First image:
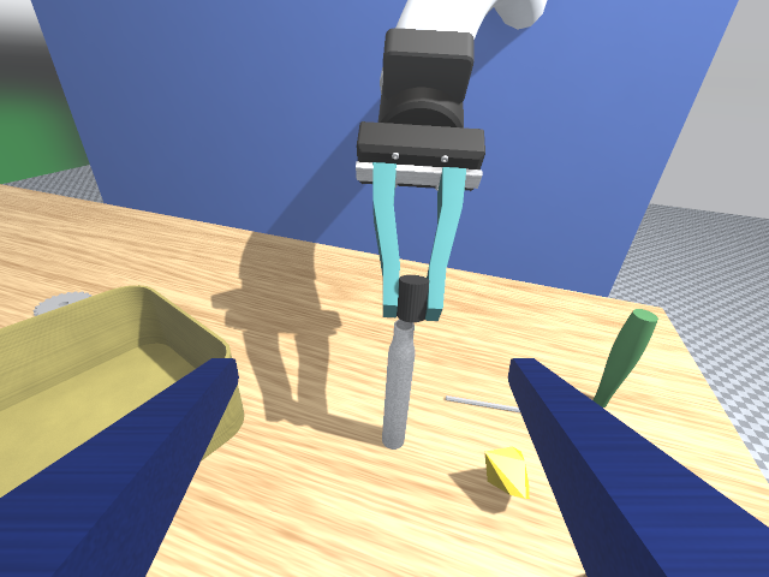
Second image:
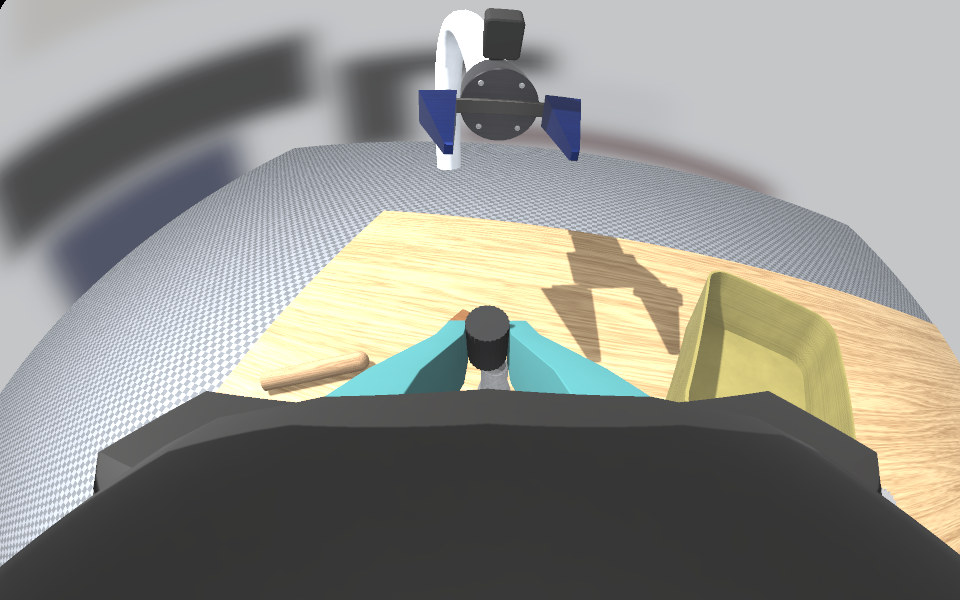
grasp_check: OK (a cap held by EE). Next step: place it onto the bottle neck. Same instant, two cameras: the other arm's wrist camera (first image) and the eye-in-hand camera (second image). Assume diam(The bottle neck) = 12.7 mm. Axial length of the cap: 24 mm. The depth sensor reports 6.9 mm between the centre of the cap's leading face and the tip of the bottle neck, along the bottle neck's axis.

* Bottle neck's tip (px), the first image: (404, 324)
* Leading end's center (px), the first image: (410, 316)
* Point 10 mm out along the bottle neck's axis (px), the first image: (405, 311)
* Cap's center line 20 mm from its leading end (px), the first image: (413, 285)
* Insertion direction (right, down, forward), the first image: [-0.05, 0.85, 0.52]
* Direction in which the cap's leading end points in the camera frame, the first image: [-0.06, 0.94, 0.35]
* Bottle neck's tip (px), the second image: (494, 364)
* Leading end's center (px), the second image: (487, 353)
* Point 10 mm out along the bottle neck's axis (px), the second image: (495, 349)
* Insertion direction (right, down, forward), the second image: [0.00, 0.75, 0.66]
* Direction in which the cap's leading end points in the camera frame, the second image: [0.00, 0.61, 0.79]
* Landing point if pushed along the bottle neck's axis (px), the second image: (487, 364)
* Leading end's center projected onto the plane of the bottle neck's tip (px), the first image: (409, 325)
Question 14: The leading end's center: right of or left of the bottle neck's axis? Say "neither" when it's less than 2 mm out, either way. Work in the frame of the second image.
Left
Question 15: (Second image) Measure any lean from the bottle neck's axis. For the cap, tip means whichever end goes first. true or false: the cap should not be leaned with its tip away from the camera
true
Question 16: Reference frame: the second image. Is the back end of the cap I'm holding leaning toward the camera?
Yes.
